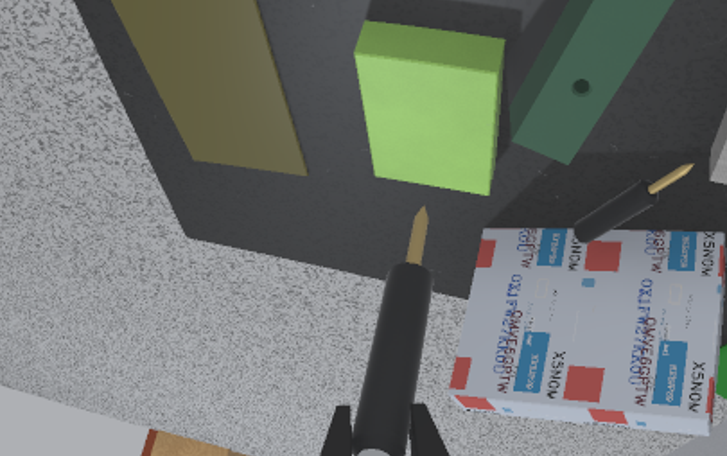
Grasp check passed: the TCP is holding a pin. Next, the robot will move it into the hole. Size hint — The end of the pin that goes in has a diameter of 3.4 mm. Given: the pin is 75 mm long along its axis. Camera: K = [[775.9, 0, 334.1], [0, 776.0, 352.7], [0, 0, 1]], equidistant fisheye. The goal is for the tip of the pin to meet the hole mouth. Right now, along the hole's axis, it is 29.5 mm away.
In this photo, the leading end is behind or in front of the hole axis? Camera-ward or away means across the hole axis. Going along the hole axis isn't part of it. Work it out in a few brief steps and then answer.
Leading end at (423, 206), hole at (582, 87)
Gap along the axis ≈ 29.5 mm
Pushed straight in, it lands at (429, 142)
Its miss has a component of 49.0 px away from the viewer
Scale that way ≈ 3.16 px/mm
Offset = 49.0 / 3.16 = 15.5 mm
Answer: Behind

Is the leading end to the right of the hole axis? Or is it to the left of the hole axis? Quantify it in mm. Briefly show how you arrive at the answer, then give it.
Leading end at (423, 206), hole at (582, 87)
Gap along the axis ≈ 29.5 mm
Pushed straight in, it lands at (429, 142)
Its miss has a component of 156.3 px to the left
Scale that way ≈ 3.71 px/mm
Offset = 156.3 / 3.71 = 42.1 mm
Answer: Left, 42.1 mm

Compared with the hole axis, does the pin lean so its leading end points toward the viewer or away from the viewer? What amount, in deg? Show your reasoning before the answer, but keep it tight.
Leading end at (423, 206)
50 mm back along its center line: (395, 356)
If it were straight, that would be at (408, 358)
The difference has a component of 2.1 px toward the viewer
At about 3.32 px/mm, that's 2.1 / 3.32 = 0.6 mm
Its back end leans asin(0.6 / 50) = 1° that way, so its leading end points away from the viewer
Answer: Away, 1 deg

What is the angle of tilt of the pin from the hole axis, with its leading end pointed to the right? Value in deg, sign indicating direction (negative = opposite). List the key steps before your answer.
Leading end at (423, 206)
50 mm back along its center line: (395, 356)
If it were straight, that would be at (408, 358)
The difference has a component of 12.9 px to the left
At about 4.89 px/mm, that's 12.9 / 4.89 = 2.6 mm
Its back end leans asin(2.6 / 50) = 3° that way, so its leading end points to the right
Answer: +3

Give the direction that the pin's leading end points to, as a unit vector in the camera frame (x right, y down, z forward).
[0.19, -0.74, 0.65]

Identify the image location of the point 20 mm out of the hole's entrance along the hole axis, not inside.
(591, 127)

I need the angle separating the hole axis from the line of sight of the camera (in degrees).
30 deg

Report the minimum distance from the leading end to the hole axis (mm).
44.9 mm
